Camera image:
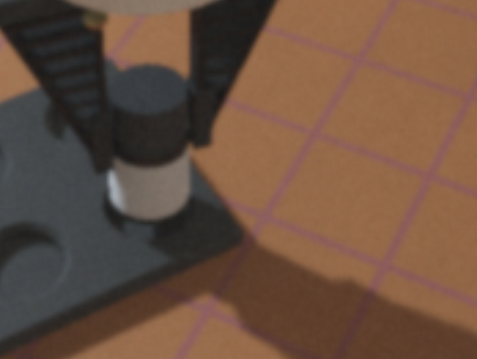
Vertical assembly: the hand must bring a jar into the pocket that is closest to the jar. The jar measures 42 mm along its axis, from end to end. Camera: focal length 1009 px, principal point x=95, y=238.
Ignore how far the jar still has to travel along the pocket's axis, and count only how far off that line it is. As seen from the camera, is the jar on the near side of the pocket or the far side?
near

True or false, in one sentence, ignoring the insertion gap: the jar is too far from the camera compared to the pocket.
False, it is not too far from the camera.

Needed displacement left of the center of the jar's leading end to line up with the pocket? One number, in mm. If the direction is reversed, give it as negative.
0

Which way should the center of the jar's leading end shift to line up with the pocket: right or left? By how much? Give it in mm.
0 mm

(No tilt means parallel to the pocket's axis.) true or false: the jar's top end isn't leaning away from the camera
false

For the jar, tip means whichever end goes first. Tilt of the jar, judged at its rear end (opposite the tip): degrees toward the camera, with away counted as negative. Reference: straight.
-7°

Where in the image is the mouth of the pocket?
x=148, y=204

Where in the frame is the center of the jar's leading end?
x=149, y=202

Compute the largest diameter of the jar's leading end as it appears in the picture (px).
63

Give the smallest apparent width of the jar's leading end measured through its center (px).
44

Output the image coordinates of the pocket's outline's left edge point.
x=108, y=205

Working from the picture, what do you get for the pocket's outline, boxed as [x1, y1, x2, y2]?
[108, 173, 188, 236]

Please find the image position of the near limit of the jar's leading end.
x=150, y=224

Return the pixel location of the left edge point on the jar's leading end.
x=118, y=202

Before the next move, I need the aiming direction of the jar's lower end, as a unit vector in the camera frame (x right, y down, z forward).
[0.05, 0.68, 0.73]

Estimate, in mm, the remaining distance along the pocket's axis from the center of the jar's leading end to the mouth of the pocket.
3 mm

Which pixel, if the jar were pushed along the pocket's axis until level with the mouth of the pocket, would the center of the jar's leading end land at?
x=149, y=208
